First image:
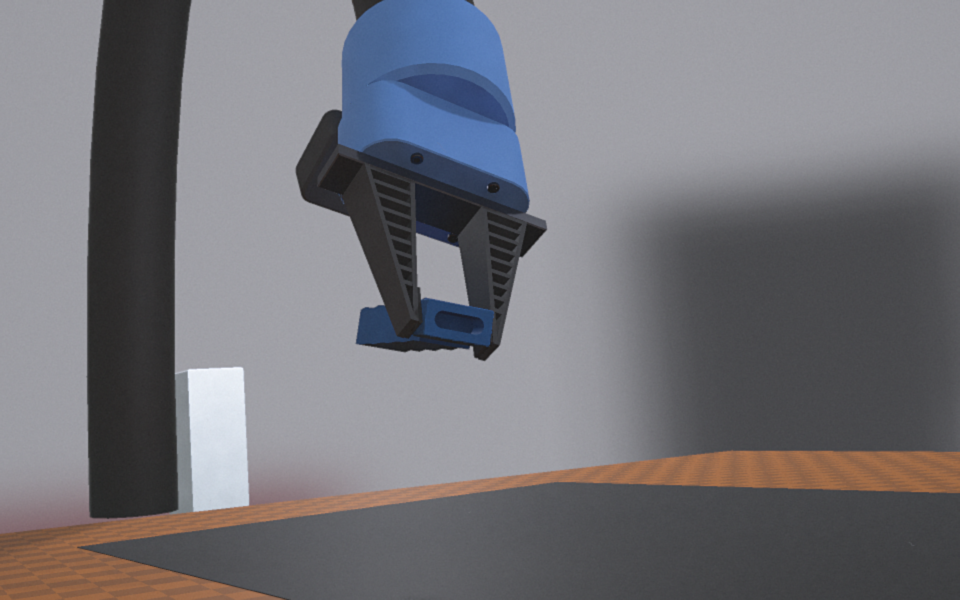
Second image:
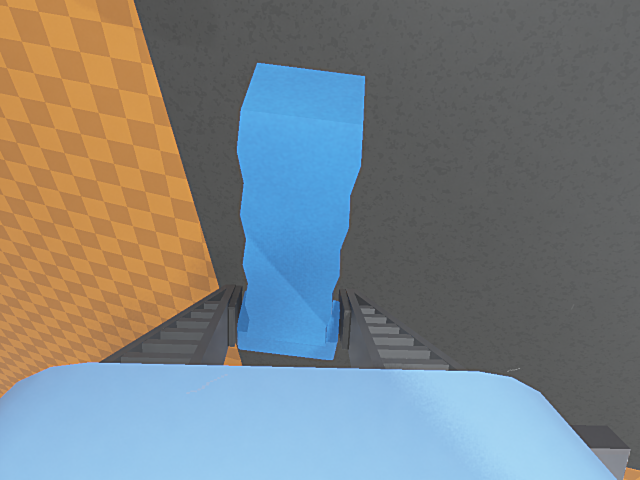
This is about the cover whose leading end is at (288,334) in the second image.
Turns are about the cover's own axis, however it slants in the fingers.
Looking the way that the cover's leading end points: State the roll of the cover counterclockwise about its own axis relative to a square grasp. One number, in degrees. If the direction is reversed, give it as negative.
-5
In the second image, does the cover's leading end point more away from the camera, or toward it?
away
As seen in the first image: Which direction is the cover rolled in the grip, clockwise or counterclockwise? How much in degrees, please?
counterclockwise, 5 deg
